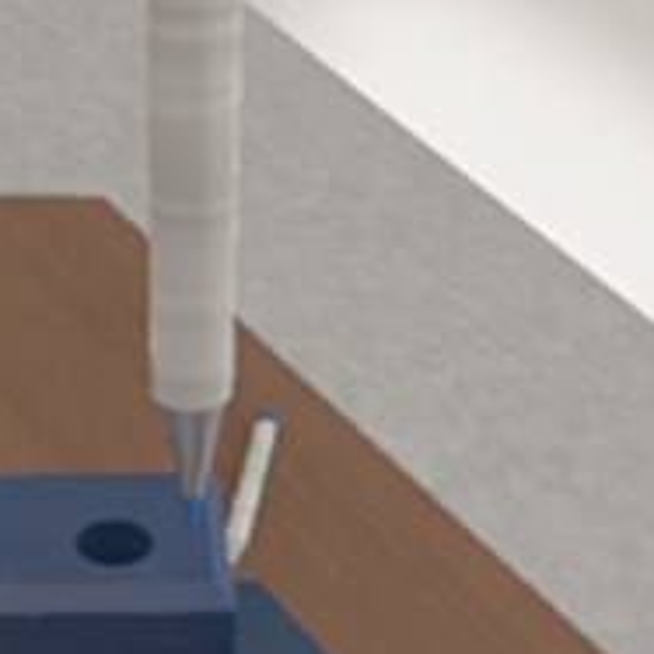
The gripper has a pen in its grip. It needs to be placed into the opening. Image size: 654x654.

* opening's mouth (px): (114, 542)
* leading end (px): (190, 523)
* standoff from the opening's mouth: 3.2 mm
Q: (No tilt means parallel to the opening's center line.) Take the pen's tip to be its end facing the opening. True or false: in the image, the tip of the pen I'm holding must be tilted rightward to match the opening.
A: False
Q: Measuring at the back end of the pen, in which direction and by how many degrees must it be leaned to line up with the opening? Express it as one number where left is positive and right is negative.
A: -2°
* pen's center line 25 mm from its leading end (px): (191, 321)
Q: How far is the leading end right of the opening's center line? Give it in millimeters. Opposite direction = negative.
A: 8.6
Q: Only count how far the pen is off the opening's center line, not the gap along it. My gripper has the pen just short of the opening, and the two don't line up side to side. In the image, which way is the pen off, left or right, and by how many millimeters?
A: Right, 8.6 mm
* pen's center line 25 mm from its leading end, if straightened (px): (202, 325)
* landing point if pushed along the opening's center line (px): (189, 545)
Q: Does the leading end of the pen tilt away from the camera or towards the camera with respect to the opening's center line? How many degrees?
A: 2° towards
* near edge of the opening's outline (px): (112, 567)
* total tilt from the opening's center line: 3°
